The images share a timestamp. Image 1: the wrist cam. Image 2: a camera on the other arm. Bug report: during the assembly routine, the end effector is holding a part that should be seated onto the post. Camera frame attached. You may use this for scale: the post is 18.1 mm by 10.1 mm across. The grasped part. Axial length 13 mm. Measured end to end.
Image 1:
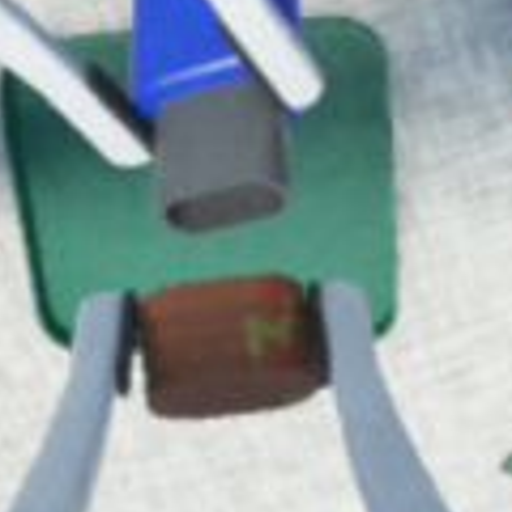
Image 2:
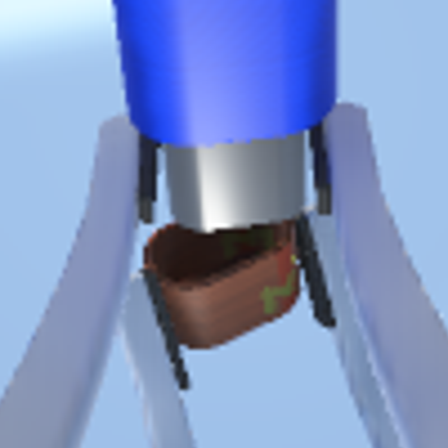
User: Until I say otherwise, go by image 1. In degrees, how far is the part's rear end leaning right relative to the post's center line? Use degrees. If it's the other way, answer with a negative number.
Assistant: 4
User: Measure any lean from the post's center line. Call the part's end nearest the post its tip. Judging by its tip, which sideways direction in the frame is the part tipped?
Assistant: Left
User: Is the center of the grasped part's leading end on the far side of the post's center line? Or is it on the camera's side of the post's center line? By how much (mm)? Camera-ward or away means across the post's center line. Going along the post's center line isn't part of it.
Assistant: far side, 5.1 mm
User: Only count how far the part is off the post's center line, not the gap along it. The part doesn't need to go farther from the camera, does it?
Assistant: No, it doesn't.
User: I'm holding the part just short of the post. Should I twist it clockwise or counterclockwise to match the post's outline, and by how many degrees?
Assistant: Counterclockwise, 20 degrees.
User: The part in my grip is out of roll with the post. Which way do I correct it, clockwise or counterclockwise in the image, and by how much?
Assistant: Counterclockwise, by 20°.
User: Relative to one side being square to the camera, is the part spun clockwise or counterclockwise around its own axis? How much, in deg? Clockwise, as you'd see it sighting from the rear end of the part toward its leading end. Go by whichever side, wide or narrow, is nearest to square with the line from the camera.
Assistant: clockwise, 1°
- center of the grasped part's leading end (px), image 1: x=220, y=301
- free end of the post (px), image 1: x=224, y=208
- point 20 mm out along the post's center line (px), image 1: x=230, y=348
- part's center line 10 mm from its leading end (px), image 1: x=229, y=372
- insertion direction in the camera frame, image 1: [-0.04, -0.87, 0.48]
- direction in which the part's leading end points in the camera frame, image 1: [-0.12, -0.87, 0.49]
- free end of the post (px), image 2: x=238, y=199
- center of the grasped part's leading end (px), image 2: x=218, y=238
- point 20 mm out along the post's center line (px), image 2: x=244, y=301
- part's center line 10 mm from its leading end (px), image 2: x=227, y=285
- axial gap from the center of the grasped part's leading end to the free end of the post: 11.1 mm
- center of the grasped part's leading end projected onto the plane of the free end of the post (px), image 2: x=213, y=179
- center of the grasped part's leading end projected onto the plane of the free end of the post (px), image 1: x=217, y=228
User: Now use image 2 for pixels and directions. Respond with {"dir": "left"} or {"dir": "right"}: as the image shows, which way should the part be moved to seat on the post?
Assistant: {"dir": "right"}
